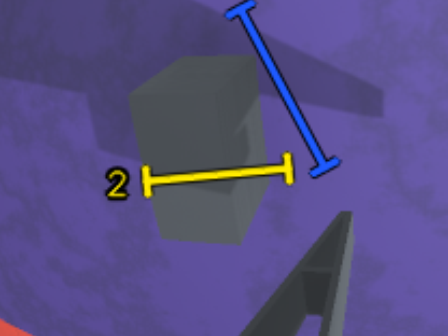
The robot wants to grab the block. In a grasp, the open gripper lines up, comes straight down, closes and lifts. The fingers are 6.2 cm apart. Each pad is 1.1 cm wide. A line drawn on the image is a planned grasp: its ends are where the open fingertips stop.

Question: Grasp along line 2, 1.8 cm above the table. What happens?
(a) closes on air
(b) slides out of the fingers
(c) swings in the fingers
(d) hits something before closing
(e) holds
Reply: e
